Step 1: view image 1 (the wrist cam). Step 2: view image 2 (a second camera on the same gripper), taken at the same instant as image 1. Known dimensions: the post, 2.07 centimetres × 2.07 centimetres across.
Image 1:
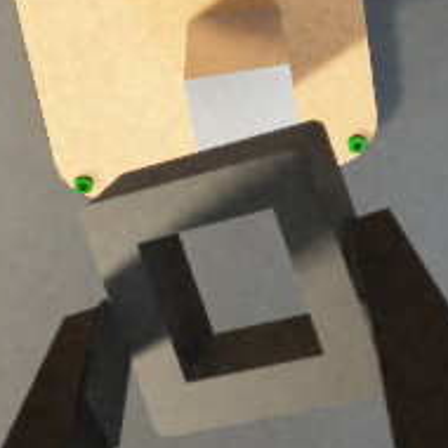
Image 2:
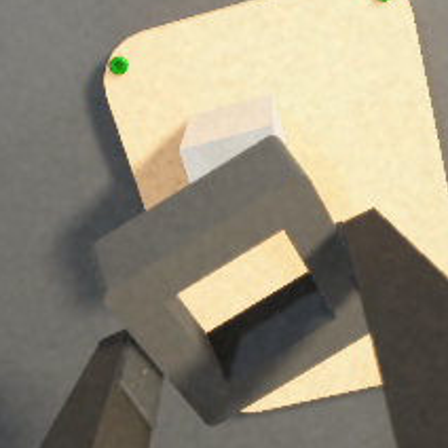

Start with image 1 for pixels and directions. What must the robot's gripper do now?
Swing the gripped part's rear end 16 degrees right and 13 degrees to the far side, pivoting on its leading end. Turn it 13 degrees clockwise, as seen from its rear end. Then guide it straight on.
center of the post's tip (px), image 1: (244, 119)
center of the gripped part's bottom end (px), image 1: (253, 255)
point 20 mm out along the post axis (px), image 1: (248, 175)
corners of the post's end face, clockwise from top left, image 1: (183, 80), (289, 64), (303, 157), (201, 172)
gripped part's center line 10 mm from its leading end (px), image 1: (236, 284)
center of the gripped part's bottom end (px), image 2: (230, 262)
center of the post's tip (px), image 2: (238, 181)
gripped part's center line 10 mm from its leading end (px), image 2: (246, 295)
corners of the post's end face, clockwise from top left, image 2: (179, 149), (272, 124), (296, 213), (206, 235)
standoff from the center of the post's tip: 42.3 mm
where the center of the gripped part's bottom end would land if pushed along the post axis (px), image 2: (238, 182)
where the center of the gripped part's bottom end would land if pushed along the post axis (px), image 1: (244, 118)

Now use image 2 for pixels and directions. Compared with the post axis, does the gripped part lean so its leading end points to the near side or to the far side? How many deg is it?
near side, 8 degrees

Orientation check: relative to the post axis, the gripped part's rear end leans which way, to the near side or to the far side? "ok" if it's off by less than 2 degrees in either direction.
far side
